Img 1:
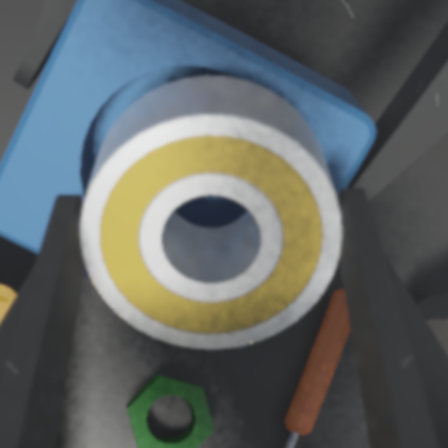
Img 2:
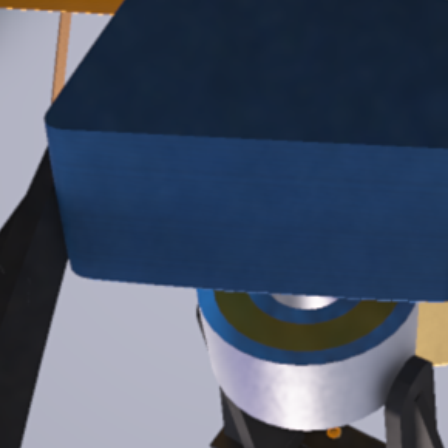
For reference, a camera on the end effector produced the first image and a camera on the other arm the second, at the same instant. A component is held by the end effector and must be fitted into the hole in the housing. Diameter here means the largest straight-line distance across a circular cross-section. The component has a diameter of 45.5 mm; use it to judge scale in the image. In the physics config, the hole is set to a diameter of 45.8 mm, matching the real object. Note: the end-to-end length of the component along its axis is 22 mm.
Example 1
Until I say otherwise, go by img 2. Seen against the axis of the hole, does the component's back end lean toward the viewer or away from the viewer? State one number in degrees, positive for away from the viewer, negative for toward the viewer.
6
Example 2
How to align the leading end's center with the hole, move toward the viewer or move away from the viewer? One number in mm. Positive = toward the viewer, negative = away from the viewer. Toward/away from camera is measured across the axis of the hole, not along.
-3.8
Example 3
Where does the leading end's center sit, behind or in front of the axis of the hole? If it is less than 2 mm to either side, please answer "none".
in front
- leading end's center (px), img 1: (211, 188)
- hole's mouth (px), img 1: (186, 172)
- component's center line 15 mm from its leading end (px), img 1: (211, 222)
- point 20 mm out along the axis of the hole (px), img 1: (183, 200)
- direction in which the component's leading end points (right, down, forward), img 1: [0.01, -0.43, 0.90]
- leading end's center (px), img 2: (307, 276)
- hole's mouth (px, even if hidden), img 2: (290, 201)
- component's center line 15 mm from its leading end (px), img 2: (311, 324)
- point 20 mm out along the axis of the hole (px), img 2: (289, 279)
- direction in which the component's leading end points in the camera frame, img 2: [-0.08, -0.80, -0.60]
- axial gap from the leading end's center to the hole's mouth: 16.0 mm
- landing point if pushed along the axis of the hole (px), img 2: (309, 213)
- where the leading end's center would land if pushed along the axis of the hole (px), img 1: (211, 166)
